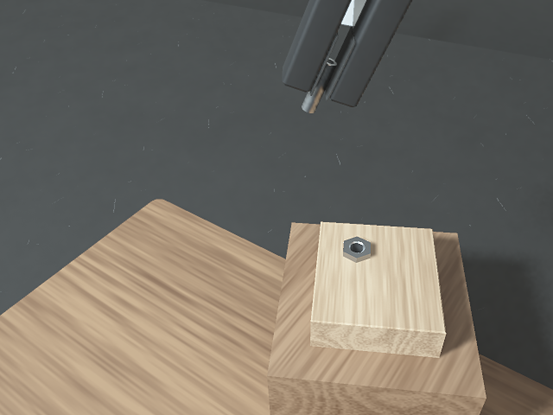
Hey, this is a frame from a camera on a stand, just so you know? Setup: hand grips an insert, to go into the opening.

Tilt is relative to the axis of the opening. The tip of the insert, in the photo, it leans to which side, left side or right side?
left
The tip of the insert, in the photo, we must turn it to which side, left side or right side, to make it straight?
right
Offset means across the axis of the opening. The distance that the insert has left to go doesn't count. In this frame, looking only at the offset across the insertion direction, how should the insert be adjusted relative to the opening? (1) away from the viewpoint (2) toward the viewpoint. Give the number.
2
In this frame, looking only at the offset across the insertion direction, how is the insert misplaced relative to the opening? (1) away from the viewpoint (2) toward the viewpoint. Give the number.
1
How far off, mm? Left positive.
27.6 mm
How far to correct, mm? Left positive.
-27.6 mm
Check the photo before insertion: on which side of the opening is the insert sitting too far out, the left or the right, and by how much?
The left, 27.6 mm
